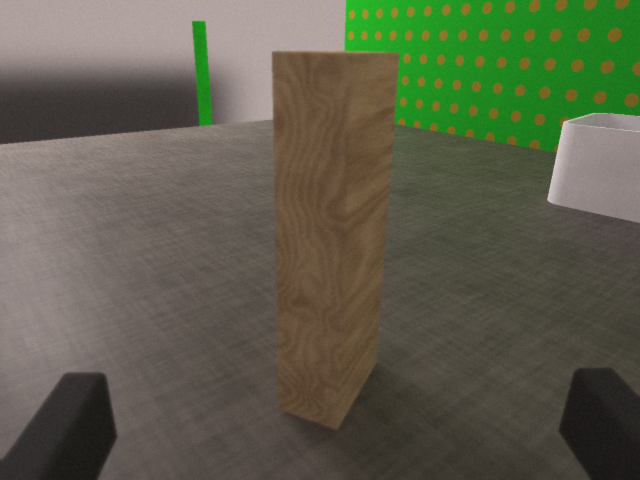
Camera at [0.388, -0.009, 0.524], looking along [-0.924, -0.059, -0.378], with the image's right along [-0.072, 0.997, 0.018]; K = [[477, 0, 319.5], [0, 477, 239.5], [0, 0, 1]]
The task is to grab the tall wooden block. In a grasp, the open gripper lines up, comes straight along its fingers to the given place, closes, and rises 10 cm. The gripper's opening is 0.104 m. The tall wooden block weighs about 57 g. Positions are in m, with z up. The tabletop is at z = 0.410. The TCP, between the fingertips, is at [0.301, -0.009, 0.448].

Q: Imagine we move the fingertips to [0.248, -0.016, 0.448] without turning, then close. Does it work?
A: Yes.
